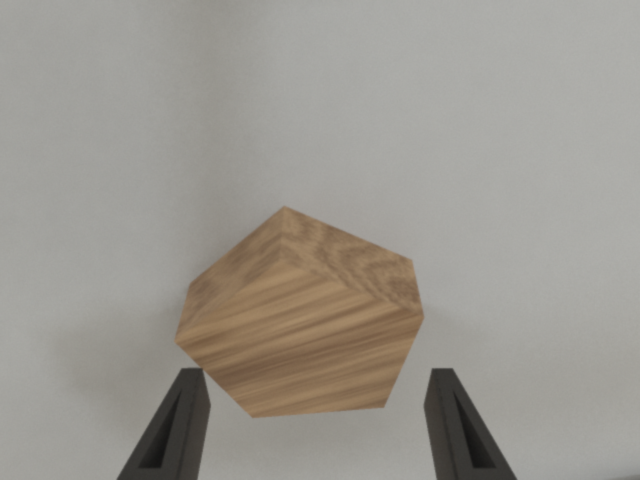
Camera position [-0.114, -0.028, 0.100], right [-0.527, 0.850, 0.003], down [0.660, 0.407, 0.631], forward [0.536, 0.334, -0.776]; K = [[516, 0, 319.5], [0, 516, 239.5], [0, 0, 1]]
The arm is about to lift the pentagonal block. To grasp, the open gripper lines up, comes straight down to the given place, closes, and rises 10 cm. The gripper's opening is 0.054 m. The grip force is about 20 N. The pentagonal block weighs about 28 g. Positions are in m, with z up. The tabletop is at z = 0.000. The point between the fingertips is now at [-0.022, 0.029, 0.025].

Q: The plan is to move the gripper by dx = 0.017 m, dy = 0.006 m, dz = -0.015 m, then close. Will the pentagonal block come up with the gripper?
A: Yes.

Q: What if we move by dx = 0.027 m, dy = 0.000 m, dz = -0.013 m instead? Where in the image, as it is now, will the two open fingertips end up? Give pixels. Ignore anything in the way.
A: [176, 397] and [360, 397]

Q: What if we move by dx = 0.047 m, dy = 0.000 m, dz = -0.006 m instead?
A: [146, 450] and [324, 450]

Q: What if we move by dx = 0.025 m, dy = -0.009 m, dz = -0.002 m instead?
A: [138, 419] and [339, 419]
